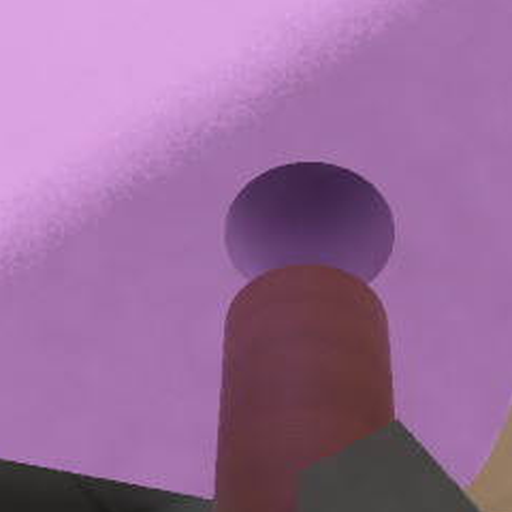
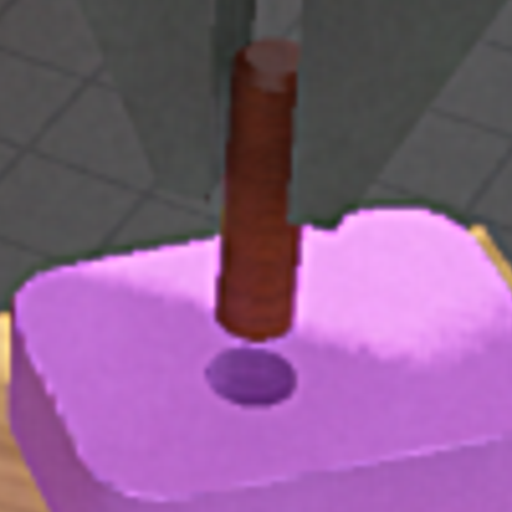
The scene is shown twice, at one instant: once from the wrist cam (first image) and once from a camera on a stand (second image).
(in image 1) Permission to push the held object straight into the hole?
Yes. It's lined up and straight, so push it straight in.
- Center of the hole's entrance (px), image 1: (309, 234)
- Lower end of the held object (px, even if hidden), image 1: (306, 316)
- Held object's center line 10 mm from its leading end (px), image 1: (306, 414)
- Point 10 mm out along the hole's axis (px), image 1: (309, 320)
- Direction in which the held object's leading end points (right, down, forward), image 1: [-0.01, -0.60, 0.80]
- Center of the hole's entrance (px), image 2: (251, 376)
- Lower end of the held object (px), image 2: (253, 323)
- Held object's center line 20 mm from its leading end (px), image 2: (263, 207)
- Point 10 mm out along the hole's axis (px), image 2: (255, 320)
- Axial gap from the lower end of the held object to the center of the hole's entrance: 9.4 mm
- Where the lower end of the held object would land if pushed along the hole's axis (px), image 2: (249, 376)
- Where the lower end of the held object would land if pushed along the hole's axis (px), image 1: (306, 236)
